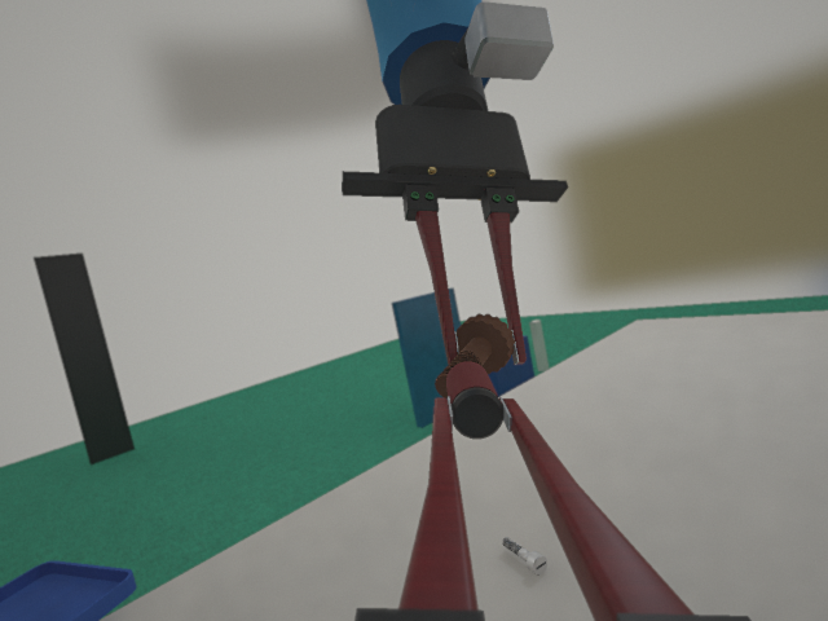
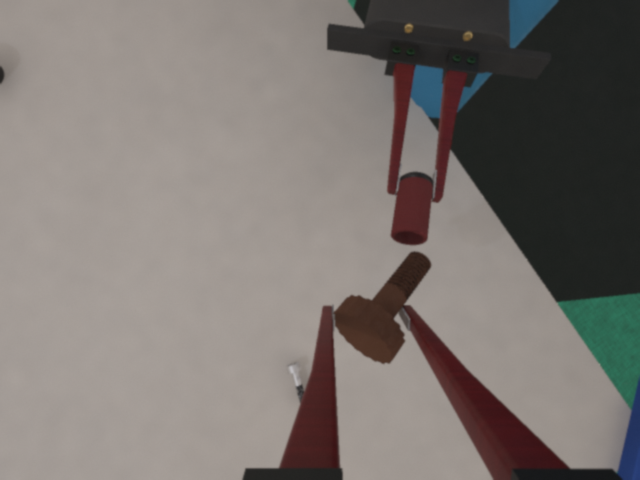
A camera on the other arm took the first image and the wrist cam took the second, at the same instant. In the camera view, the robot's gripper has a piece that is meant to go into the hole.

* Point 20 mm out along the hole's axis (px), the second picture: (403, 279)
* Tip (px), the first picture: (447, 387)

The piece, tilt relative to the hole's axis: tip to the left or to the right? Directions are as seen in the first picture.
Left

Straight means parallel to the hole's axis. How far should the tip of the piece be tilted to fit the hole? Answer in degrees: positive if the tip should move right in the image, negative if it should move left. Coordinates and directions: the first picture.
+30°

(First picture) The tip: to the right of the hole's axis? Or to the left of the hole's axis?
Left

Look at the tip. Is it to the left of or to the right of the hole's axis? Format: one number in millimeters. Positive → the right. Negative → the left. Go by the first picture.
-8
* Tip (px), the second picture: (420, 260)
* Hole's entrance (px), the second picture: (408, 238)

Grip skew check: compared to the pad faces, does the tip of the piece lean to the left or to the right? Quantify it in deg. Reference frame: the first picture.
Left, 39°
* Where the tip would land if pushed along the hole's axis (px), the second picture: (421, 245)
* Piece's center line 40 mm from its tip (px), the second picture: (372, 323)

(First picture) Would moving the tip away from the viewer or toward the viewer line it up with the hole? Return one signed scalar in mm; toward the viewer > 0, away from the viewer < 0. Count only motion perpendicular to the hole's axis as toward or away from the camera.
3

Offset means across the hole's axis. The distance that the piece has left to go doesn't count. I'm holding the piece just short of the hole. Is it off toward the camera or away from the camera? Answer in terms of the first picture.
It's off away from the camera.

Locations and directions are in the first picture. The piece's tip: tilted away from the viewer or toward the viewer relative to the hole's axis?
Away

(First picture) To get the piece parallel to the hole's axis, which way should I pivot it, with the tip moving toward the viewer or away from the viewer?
Toward
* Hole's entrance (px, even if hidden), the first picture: (467, 381)
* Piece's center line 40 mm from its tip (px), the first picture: (481, 346)
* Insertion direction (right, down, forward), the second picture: [0.22, -0.90, 0.38]
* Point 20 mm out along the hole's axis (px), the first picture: (462, 366)
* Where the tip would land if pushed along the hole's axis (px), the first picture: (448, 394)

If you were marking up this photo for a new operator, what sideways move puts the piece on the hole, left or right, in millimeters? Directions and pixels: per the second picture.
Left, 6 mm

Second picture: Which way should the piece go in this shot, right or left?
It should go left.
